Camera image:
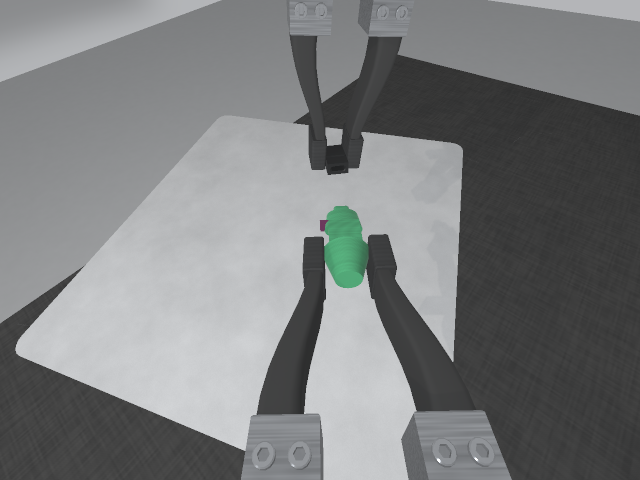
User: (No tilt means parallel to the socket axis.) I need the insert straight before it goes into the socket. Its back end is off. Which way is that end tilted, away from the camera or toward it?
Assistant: Toward the camera.

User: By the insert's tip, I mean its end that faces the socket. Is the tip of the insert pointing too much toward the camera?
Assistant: No

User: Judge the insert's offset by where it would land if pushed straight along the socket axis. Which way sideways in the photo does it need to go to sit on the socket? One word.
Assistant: right

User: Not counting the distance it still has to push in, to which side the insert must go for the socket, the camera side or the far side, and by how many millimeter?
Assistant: To the camera side, 6 mm.

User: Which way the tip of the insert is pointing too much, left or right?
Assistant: It points too much to the right.
